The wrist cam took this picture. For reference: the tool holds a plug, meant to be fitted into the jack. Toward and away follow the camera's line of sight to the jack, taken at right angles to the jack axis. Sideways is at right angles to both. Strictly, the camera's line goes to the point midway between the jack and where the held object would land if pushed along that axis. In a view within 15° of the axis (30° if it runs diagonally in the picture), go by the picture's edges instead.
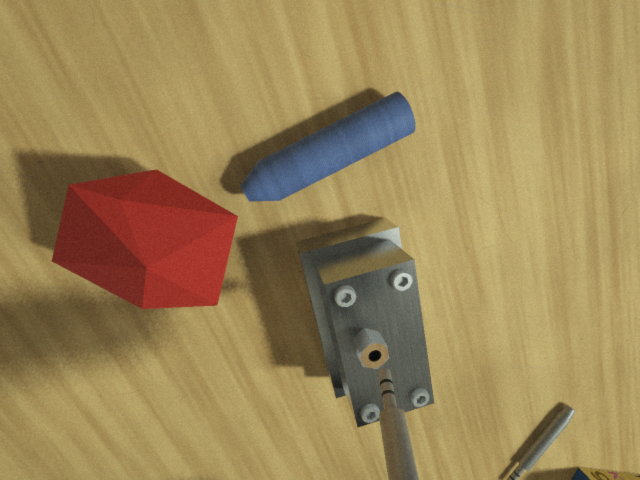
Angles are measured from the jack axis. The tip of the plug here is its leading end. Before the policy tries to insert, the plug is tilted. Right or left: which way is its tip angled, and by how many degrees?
Right, 16 degrees
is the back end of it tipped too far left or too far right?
left
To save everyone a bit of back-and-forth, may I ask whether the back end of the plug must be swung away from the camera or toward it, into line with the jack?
Toward
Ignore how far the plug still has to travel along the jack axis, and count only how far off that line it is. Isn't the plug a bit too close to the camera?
Yes
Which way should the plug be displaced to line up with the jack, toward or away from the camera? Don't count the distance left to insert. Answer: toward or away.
away
